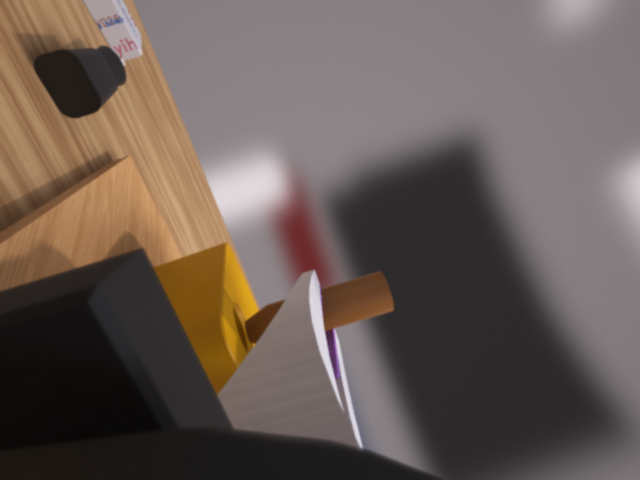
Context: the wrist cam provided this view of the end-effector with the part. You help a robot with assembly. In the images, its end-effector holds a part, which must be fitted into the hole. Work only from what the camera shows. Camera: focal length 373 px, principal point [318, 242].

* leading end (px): [248, 332]
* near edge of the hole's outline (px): [238, 330]
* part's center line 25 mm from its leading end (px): [314, 312]
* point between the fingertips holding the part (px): [321, 306]
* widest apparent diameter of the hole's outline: 49 px
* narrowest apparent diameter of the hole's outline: 9 px
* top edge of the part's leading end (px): [245, 321]
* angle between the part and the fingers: 97.8°
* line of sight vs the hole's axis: 79.0°
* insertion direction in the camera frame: [-0.94, 0.33, -0.07]
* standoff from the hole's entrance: 1.4 mm
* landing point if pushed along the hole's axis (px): [244, 333]
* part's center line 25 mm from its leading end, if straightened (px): [313, 308]
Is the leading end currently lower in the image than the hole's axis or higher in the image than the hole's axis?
lower
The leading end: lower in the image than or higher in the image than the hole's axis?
lower
